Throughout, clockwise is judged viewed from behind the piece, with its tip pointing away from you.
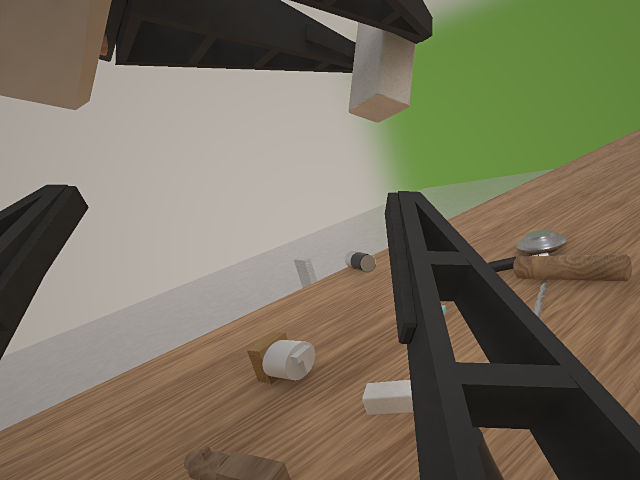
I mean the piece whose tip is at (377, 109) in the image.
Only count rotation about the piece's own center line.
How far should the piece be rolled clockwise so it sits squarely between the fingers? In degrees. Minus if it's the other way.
-7
